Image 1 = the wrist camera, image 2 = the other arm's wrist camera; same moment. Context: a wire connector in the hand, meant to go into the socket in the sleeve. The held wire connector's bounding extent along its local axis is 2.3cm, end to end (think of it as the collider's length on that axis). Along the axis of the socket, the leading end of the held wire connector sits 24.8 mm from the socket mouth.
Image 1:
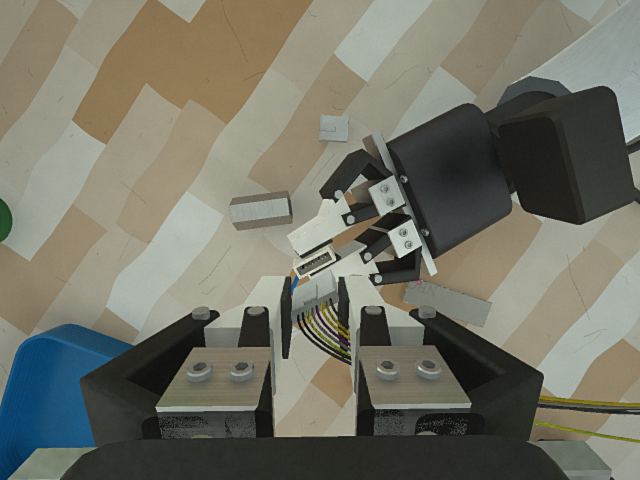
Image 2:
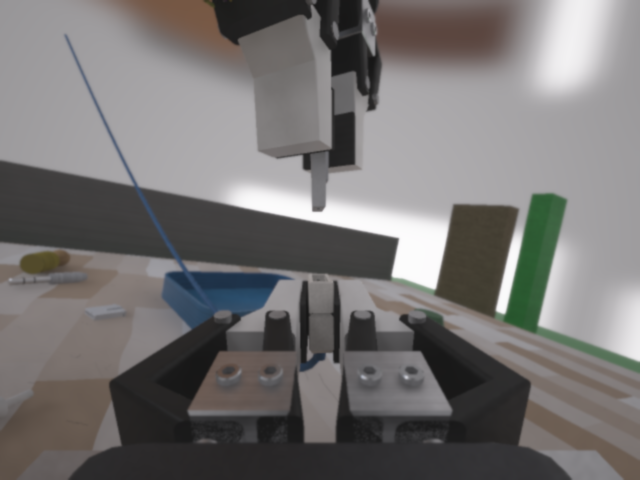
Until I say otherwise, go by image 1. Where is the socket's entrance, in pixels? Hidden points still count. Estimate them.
(314, 263)

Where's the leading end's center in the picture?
(314, 283)

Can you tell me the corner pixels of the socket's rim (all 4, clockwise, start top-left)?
(295, 268), (327, 251), (332, 259), (300, 276)

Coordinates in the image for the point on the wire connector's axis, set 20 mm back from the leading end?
(314, 303)

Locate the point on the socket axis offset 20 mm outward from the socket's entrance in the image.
(314, 278)

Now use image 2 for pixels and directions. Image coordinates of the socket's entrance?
(319, 277)

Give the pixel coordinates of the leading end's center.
(318, 210)

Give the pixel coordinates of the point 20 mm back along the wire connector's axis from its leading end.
(317, 155)

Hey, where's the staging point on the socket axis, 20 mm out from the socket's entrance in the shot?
(318, 223)

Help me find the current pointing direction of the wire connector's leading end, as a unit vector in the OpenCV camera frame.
[0.01, 1.00, 0.00]

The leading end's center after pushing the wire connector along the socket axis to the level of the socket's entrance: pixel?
(318, 277)

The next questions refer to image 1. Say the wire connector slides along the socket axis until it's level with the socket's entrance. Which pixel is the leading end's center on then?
(314, 264)

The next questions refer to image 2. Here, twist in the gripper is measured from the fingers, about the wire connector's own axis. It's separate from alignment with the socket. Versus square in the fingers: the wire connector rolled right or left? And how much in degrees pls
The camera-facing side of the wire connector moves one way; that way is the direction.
right, 29°

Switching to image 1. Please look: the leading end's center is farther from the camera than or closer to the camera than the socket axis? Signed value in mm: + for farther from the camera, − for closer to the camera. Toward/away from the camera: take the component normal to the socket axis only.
0.1

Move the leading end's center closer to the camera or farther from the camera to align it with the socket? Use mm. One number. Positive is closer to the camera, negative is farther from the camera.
0.1
